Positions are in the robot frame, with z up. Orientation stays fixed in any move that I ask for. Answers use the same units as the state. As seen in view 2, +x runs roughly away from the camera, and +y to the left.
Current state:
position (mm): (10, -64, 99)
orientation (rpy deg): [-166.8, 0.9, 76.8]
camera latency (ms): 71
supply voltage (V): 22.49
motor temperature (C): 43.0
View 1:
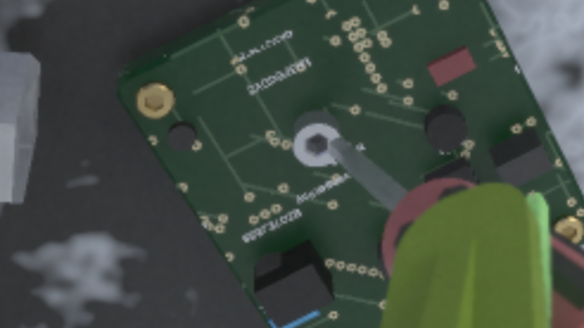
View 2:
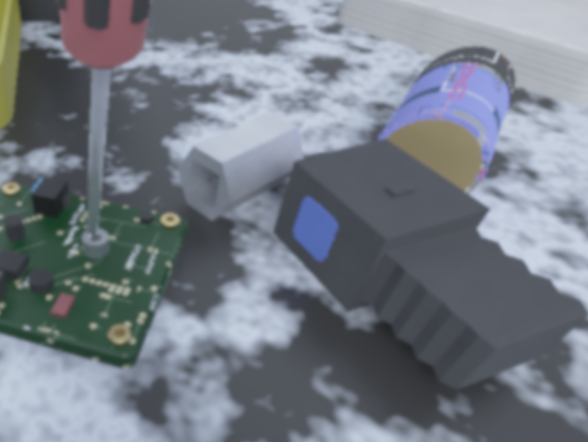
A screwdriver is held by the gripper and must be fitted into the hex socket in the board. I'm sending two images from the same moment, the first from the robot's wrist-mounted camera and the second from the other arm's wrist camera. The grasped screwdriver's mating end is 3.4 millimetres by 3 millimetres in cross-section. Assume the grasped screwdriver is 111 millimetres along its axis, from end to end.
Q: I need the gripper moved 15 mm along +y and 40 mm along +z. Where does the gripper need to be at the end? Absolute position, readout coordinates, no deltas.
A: (10, -49, 139)
